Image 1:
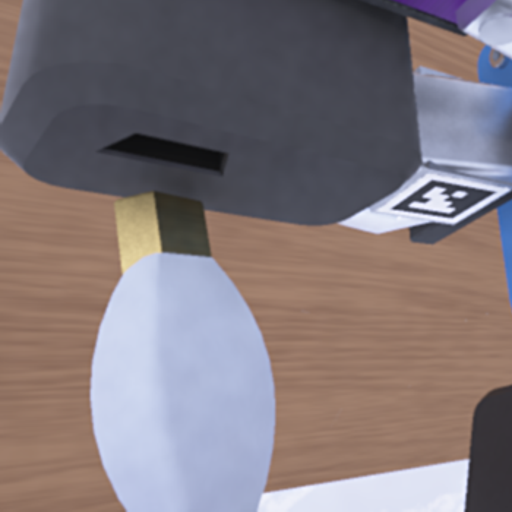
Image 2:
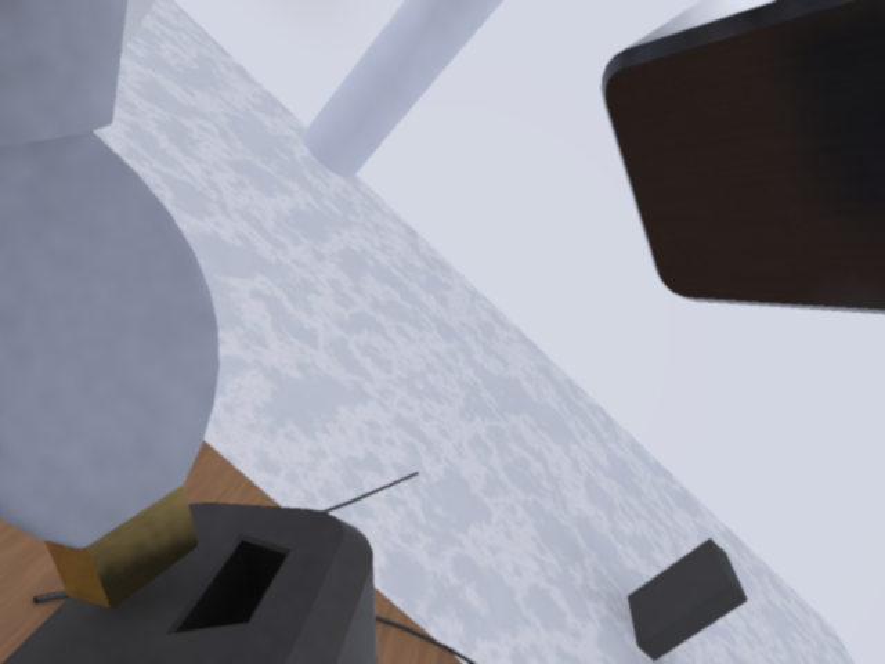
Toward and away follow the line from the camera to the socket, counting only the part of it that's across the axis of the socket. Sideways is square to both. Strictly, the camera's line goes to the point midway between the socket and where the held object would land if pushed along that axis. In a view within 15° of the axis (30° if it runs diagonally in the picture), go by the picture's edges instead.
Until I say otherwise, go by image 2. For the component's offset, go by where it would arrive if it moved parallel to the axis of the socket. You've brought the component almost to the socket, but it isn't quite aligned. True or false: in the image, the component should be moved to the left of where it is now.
False

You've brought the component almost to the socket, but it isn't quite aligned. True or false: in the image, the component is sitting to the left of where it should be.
True

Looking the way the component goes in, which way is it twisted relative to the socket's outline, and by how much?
Clockwise, 28°

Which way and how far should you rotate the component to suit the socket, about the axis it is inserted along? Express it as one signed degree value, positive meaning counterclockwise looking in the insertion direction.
+28°

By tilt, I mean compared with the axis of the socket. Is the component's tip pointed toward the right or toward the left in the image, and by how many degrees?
Toward the right, 6°

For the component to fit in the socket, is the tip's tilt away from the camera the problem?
Yes

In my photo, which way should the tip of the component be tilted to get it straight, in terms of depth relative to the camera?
Toward the camera

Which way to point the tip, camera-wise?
Toward the camera.
